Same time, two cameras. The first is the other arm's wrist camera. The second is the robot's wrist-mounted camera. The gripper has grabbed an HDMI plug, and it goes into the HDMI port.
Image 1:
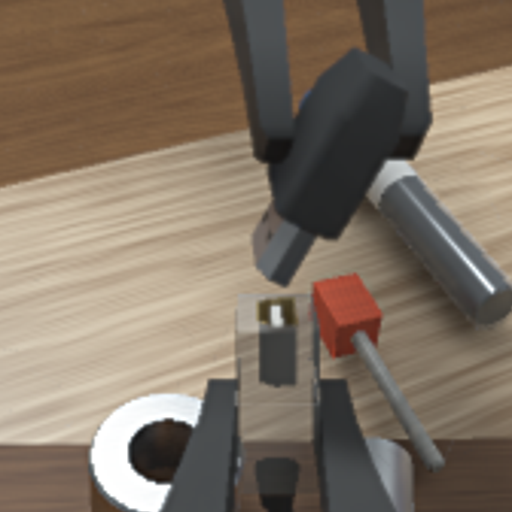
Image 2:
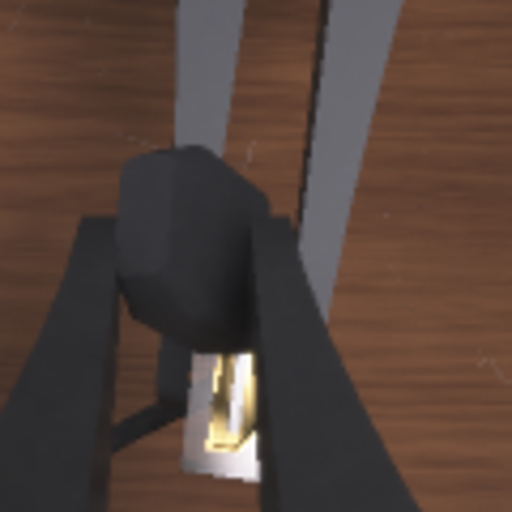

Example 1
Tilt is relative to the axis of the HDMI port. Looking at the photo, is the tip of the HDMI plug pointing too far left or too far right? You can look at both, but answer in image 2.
It's pointing too far right.

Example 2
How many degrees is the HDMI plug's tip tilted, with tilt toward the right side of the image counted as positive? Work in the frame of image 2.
27.2°

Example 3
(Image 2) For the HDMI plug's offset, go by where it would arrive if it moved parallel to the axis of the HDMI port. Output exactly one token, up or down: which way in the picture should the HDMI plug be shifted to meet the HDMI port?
down

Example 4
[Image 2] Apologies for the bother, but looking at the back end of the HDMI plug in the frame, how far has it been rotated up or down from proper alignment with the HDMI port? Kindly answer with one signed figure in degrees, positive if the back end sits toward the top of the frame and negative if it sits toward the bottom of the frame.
+13.2°

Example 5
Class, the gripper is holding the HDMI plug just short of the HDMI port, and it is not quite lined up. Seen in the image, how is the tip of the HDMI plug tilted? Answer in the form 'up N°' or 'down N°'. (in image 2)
down 13.2°

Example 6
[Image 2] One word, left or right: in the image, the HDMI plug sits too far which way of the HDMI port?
right

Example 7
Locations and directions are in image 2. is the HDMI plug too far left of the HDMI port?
no

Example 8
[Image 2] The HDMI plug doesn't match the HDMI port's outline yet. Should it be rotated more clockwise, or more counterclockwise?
It should be rotated more clockwise.

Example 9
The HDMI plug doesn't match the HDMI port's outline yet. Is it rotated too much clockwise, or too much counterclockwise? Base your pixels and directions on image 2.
It's rotated too much counterclockwise.
